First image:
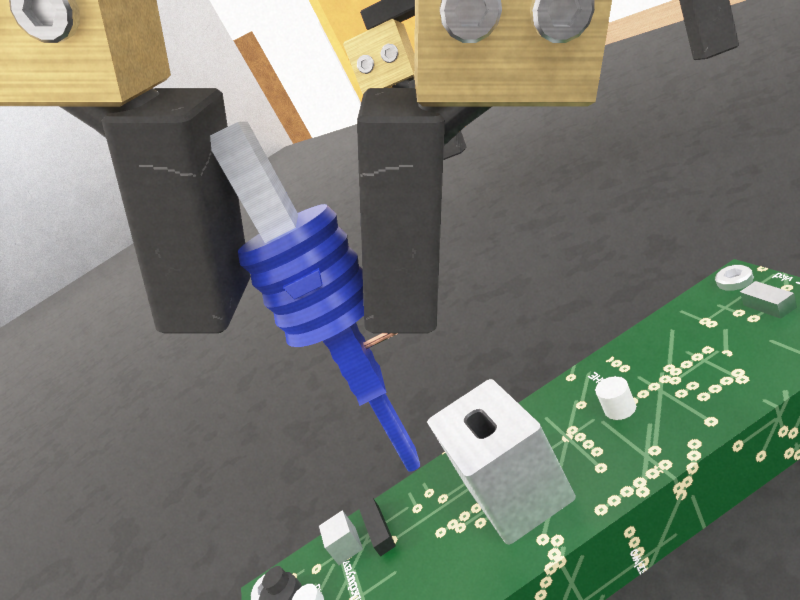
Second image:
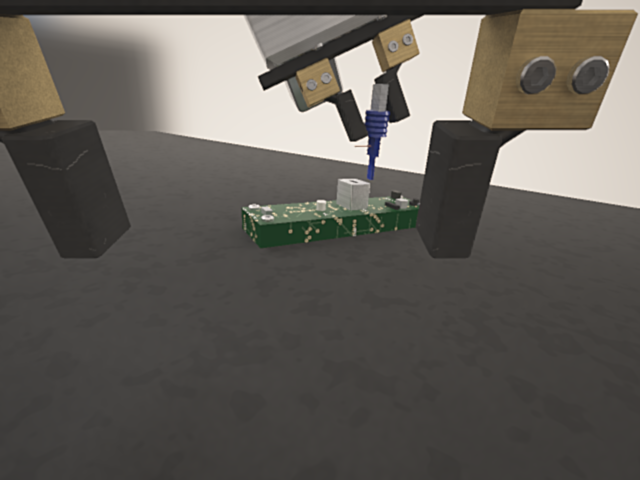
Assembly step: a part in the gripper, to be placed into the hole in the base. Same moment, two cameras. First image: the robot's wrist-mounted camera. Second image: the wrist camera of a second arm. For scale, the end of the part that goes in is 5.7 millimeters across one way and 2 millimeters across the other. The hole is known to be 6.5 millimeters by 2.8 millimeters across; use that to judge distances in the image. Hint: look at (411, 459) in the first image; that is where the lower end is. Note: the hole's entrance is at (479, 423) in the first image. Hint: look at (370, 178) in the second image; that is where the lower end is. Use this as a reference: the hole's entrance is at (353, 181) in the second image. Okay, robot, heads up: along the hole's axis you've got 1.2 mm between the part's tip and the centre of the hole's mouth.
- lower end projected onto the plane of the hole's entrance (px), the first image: (415, 465)
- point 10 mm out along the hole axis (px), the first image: (451, 372)
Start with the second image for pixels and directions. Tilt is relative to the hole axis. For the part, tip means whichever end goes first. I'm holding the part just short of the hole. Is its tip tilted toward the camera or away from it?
Away from the camera.
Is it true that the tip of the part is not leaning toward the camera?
Yes
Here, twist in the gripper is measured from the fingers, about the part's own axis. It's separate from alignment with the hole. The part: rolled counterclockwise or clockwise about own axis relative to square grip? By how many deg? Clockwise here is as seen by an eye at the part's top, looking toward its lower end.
counterclockwise, 9°
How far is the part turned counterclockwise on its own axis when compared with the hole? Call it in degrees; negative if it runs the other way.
-8
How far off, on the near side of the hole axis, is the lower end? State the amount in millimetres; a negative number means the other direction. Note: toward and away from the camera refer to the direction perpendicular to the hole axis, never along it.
-6.4
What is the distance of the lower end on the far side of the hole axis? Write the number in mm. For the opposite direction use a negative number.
+6.4
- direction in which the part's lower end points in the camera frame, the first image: [0.43, 0.84, 0.32]
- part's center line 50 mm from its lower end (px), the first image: (231, 136)
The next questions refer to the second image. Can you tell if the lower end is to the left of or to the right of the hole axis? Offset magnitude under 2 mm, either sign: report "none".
right
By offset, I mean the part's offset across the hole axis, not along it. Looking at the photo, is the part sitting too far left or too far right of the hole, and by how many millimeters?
Too far right, 9.2 mm
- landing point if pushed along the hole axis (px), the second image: (369, 181)
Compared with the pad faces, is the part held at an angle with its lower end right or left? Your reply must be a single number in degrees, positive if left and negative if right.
+25
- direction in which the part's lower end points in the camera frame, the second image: [-0.05, 0.90, 0.43]
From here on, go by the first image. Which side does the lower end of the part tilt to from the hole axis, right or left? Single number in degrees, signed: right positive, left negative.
-3
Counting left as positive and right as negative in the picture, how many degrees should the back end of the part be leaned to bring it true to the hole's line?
3°
